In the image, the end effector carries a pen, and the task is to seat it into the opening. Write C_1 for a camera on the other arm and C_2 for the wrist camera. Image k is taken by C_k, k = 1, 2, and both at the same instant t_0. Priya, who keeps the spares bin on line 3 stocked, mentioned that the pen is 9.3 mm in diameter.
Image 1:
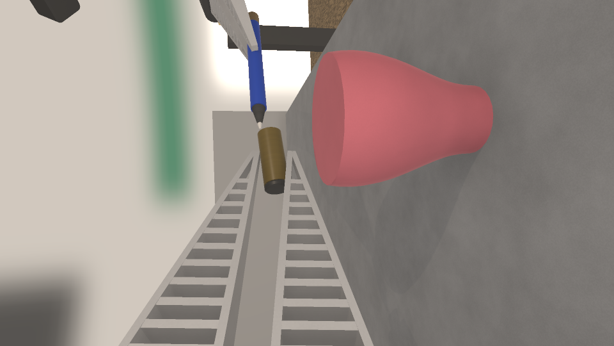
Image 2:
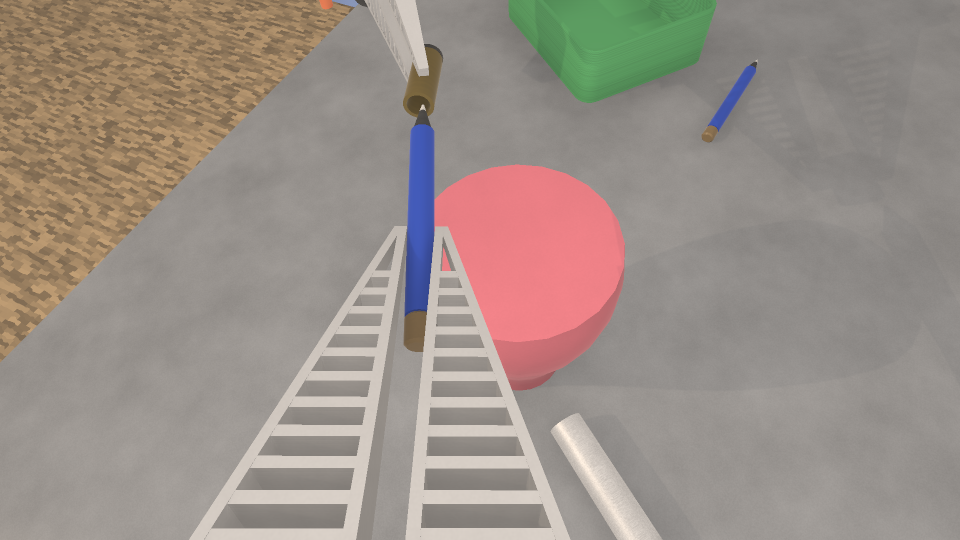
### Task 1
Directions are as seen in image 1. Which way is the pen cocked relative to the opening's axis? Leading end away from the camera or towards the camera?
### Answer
Towards

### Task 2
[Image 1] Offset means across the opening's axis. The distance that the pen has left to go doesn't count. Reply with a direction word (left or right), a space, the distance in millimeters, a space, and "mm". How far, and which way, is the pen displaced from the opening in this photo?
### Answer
left 4.6 mm

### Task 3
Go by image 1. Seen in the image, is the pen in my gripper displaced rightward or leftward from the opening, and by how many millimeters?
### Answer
Leftward, 4.6 mm

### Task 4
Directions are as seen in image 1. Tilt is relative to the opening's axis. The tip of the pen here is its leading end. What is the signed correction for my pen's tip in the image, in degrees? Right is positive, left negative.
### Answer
2.7°

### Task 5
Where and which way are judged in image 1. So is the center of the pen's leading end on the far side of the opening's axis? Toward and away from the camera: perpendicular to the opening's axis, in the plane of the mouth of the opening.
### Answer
Yes

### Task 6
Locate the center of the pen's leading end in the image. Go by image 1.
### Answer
(260, 129)

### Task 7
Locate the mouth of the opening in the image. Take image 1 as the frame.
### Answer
(269, 133)

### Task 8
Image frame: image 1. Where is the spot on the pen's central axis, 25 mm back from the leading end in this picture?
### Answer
(257, 96)

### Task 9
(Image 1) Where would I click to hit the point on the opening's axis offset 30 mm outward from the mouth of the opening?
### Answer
(262, 90)

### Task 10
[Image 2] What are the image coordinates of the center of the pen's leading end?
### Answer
(422, 105)

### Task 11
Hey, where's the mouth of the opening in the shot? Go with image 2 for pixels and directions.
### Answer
(418, 105)

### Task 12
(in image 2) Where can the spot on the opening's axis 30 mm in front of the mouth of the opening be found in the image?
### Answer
(407, 156)

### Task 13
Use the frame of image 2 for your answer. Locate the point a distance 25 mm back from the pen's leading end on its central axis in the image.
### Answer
(422, 152)

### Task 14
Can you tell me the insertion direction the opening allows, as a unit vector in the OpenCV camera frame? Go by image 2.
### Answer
[0.07, -0.82, 0.57]

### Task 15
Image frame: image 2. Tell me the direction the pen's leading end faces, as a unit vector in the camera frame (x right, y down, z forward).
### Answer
[-0.04, -0.85, 0.52]

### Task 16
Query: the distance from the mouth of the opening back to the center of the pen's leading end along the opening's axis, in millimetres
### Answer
5.4

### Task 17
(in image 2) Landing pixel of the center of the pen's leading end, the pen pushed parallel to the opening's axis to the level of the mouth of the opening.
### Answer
(424, 96)

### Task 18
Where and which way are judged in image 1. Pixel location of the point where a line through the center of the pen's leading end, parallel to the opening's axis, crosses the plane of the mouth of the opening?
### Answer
(261, 137)

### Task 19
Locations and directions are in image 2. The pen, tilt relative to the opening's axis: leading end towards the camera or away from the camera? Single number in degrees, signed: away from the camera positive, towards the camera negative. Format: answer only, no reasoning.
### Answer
-1.3

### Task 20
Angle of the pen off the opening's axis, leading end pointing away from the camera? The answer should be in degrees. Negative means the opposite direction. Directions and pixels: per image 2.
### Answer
-1.3

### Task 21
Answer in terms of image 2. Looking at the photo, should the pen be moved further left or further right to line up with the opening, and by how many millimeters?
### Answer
Further left, 1.7 mm

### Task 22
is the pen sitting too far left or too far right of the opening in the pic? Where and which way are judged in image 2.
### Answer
too far right
